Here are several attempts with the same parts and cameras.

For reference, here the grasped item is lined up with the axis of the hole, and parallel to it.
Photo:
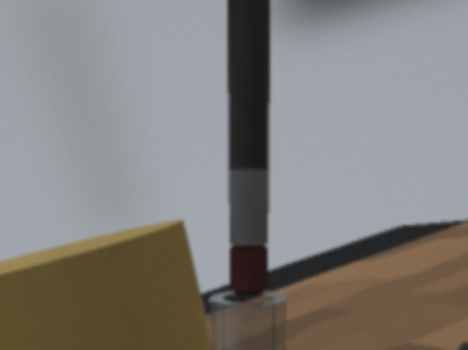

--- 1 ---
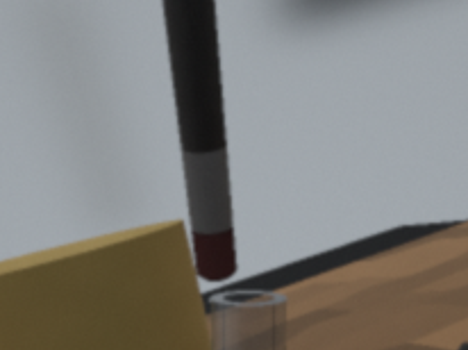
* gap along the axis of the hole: 6.2 mm

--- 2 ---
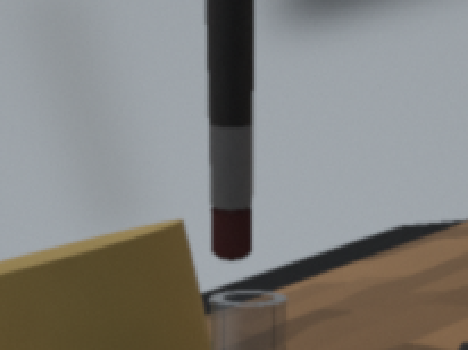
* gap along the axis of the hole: 9.6 mm

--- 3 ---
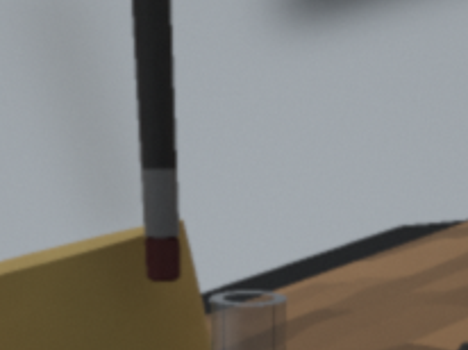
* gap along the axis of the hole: 1.3 mm

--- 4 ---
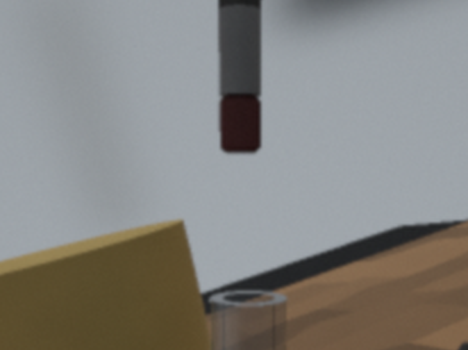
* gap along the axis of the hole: 29.2 mm

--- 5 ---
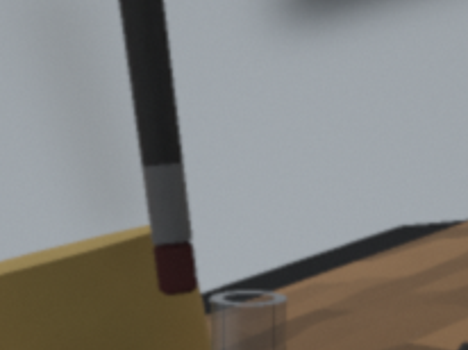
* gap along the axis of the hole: 2.0 mm

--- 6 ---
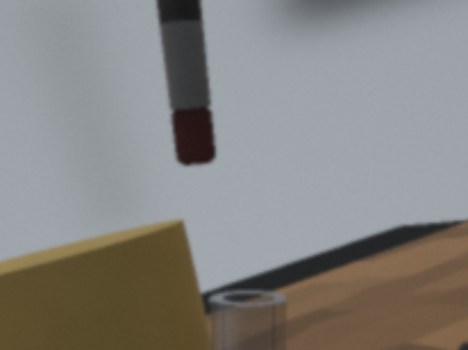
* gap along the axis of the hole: 27.2 mm

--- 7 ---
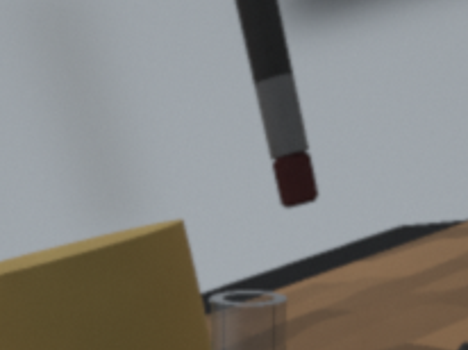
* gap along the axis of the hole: 18.9 mm
